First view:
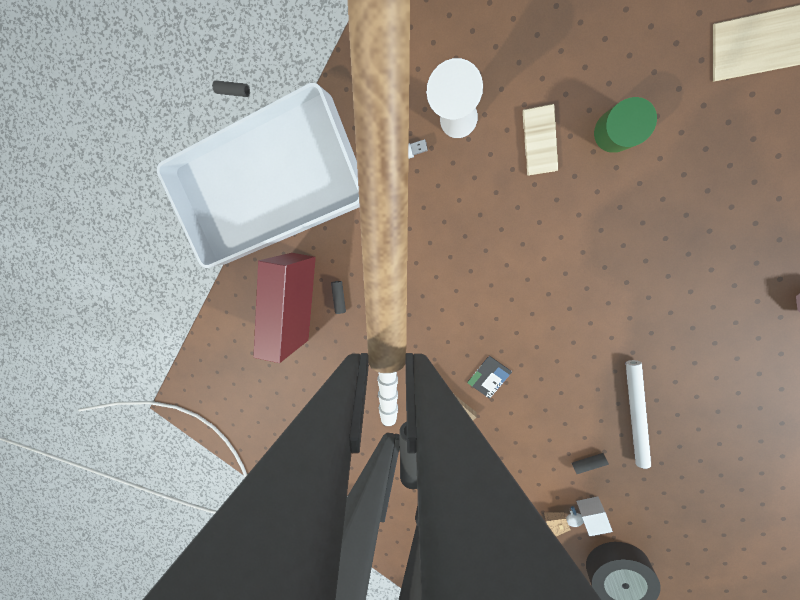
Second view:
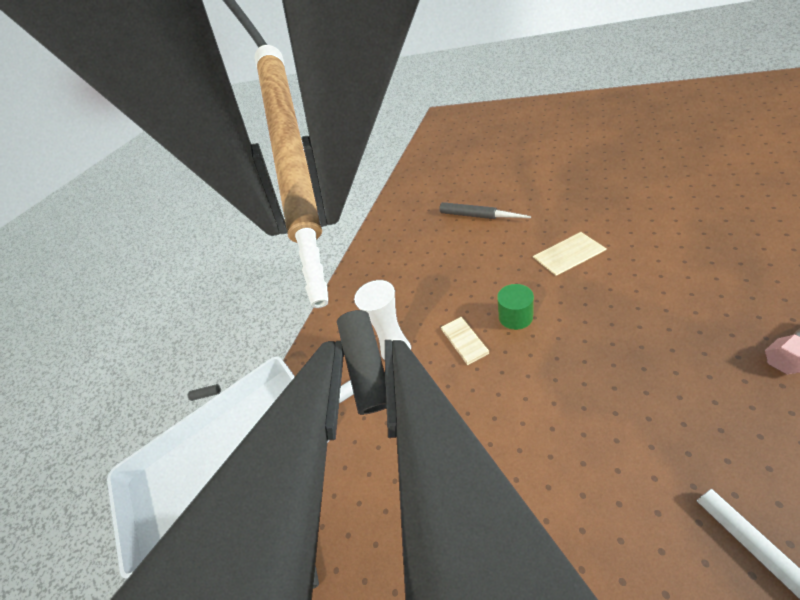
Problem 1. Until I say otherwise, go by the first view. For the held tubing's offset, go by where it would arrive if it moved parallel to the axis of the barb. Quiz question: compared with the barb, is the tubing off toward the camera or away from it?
Away from it

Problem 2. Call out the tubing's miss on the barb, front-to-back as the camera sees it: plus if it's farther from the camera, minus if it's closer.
+0.8 mm

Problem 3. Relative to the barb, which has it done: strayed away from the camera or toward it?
away

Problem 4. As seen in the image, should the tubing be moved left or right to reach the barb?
Left
